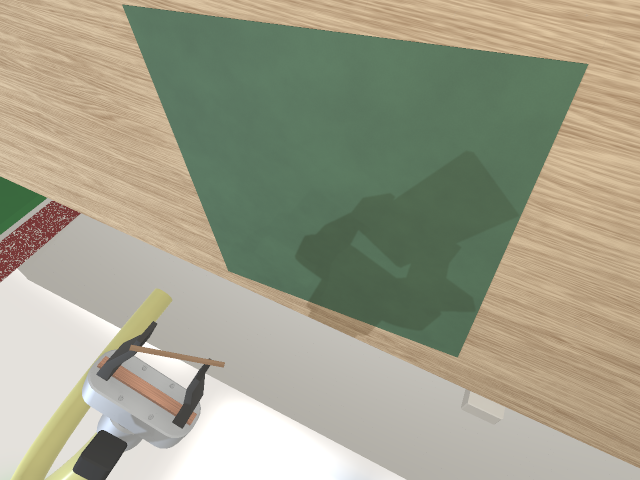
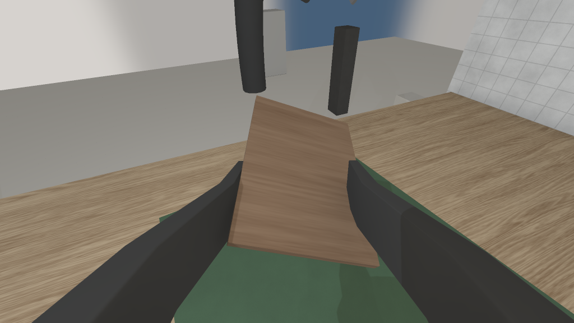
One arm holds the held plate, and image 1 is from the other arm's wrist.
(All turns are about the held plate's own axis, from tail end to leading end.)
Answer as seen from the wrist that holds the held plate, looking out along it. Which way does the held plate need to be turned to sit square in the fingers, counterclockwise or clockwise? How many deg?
Counterclockwise, 21 degrees
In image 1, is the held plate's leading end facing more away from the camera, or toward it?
Toward
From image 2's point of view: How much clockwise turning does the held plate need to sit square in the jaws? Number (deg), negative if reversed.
-21
